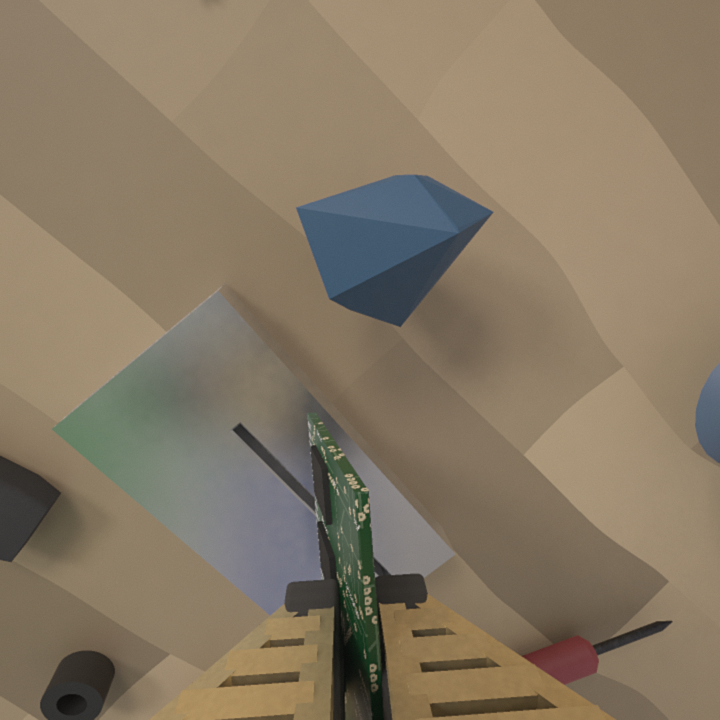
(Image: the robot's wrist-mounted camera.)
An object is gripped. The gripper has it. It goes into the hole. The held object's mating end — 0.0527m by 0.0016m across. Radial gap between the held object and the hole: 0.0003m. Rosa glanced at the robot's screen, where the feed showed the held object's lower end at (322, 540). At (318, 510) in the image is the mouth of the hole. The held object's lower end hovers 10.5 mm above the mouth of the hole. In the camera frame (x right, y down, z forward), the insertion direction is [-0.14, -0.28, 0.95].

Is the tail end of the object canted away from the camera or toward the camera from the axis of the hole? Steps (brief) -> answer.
If it were straight, the object would be seen about 37° from end-on
It's seen about 28° from end-on
Its tail end leans 37 - 28 = 9° toward the camera, so its leading end points away from the camera
So: Toward
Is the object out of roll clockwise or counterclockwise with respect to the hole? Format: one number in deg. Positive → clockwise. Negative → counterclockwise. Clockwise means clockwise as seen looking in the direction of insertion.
36
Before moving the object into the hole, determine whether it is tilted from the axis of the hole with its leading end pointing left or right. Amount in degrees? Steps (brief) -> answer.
Leading end at (322, 540)
30 mm back along its center line: (354, 638)
If it were straight, that would be at (336, 674)
The difference has a component of 21.5 px right
At about 7.11 px/mm, that's 21.5 / 7.11 = 3.0 mm
Its tail end leans asin(3.0 / 30) = 6° that way, so its leading end points left
So: Left, 6 deg
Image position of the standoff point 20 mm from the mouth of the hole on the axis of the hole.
(325, 573)
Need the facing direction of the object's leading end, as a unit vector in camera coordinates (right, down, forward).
[-0.23, -0.10, 0.97]
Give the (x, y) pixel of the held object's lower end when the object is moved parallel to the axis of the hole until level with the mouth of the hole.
(318, 510)
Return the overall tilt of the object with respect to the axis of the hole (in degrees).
11 deg
